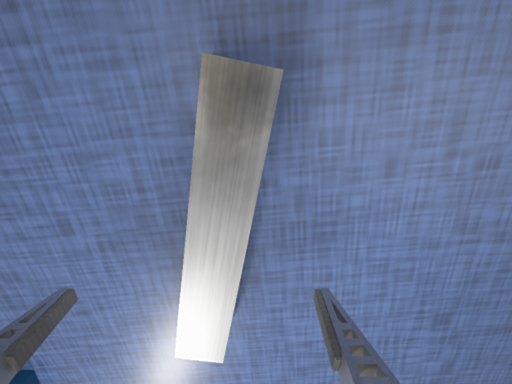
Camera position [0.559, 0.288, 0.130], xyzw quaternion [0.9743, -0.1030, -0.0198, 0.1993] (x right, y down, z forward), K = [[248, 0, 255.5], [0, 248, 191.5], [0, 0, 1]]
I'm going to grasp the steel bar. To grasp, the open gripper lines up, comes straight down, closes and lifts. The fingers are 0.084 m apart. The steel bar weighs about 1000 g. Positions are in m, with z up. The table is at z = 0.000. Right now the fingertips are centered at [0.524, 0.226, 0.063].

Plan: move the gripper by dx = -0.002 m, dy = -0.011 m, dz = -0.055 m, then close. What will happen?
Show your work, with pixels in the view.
Open fingertips: [146, 234] and [291, 234]
Their height above the table: 0.008 m
Way in: clear.
The fingers overlap it by 0.015 m from their tips.
Width at the pads: 0.032 m
Once gripped, the pads press on it about 10° from head-on.
Weight: about 1000 g
Center of mass: [218, 237], 0.000 m horizontally from the middle of where it's gripped
The pads can hold that.
Answer: It's held firmly, and lifts cleanly.
